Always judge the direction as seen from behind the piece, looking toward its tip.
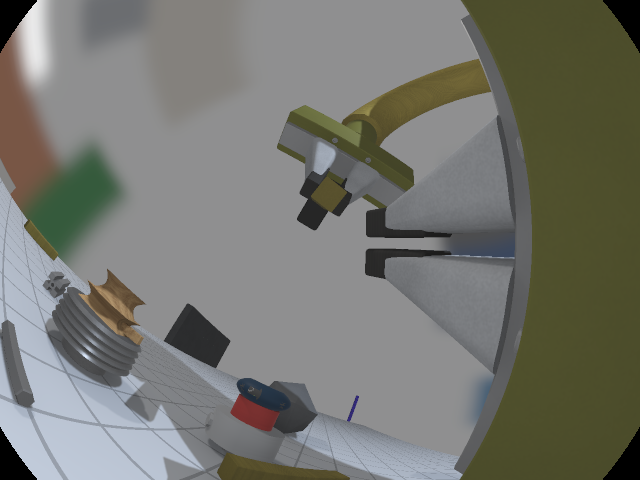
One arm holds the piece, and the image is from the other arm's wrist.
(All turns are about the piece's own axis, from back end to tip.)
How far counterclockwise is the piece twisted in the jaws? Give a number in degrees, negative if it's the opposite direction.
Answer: 8
